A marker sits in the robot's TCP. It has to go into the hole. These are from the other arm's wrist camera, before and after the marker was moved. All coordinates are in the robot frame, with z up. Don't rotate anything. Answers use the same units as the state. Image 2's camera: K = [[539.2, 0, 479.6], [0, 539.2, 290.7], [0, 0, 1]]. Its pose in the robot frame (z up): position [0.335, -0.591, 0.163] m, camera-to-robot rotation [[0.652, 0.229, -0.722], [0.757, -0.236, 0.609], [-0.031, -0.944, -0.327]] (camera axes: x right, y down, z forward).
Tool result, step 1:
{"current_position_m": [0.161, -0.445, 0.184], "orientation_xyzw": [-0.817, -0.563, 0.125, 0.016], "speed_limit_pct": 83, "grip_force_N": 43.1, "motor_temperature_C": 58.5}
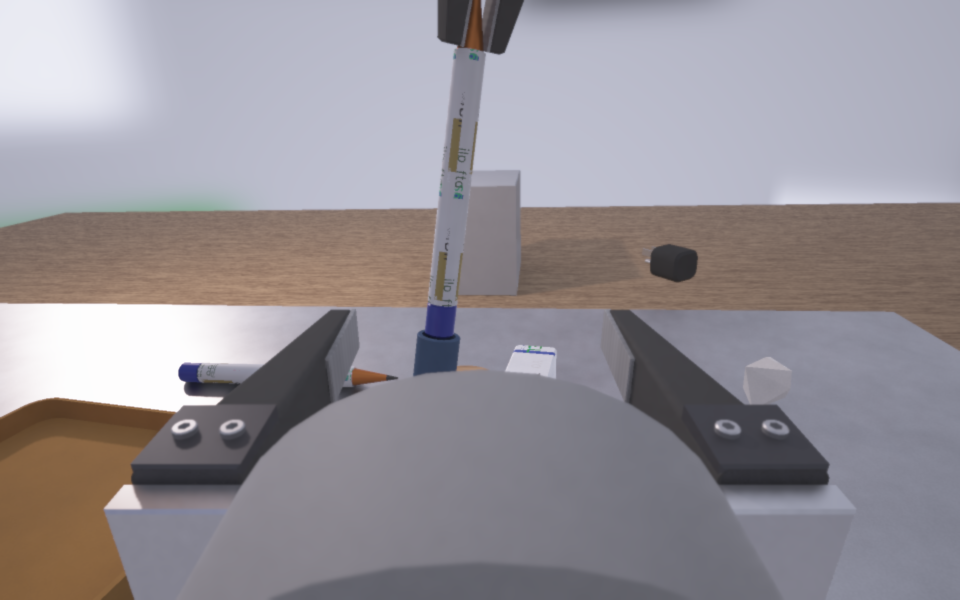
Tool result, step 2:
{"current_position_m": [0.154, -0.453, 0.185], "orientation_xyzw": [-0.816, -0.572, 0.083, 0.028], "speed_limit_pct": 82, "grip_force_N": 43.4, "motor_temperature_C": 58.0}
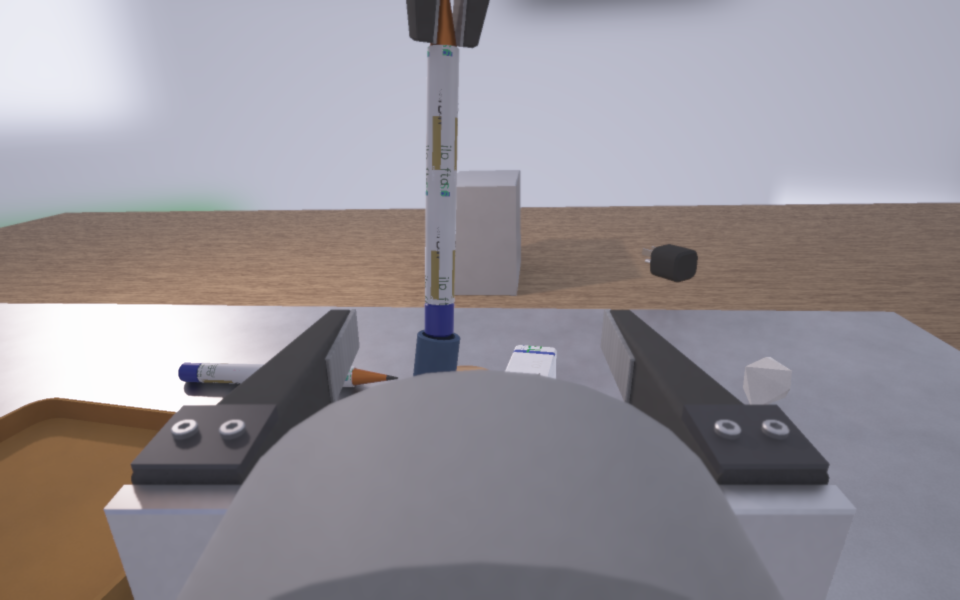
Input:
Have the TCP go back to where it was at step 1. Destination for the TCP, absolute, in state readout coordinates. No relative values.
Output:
[0.161, -0.445, 0.184]
